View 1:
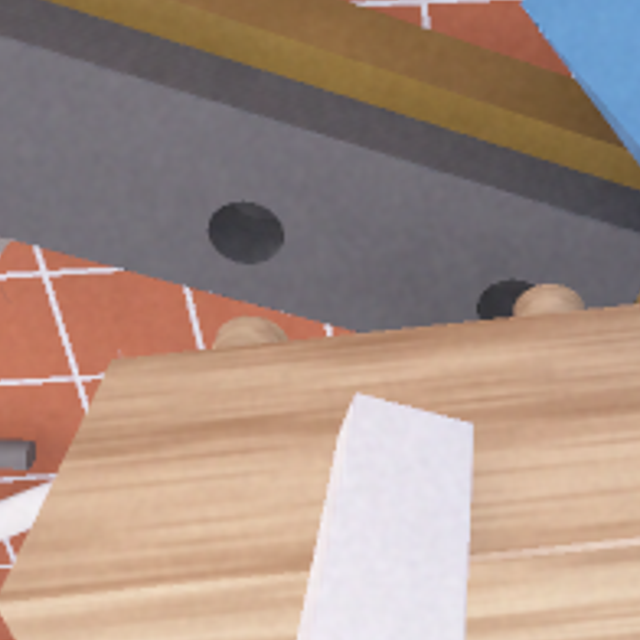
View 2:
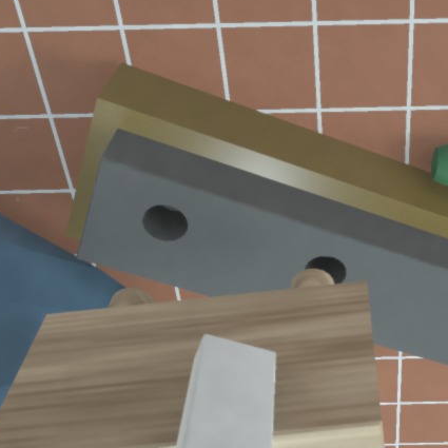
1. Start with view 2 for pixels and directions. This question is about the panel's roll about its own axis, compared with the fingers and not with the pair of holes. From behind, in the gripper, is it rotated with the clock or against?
against

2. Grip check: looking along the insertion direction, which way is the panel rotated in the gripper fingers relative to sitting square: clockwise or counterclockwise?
Counterclockwise

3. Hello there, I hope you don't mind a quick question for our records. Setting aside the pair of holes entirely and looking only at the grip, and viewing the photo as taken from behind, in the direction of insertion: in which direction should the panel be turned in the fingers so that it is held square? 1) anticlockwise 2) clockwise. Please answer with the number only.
2

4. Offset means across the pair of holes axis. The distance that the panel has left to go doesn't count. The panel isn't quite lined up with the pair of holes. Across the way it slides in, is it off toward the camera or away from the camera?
away

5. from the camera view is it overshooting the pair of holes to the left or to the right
to the left

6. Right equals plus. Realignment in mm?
2.9 mm

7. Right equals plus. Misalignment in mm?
-2.9 mm

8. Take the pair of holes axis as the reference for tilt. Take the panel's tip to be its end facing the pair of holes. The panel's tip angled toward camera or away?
away

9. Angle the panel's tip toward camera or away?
toward

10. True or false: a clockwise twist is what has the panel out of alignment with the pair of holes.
False

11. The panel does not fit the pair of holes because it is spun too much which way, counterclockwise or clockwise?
counterclockwise
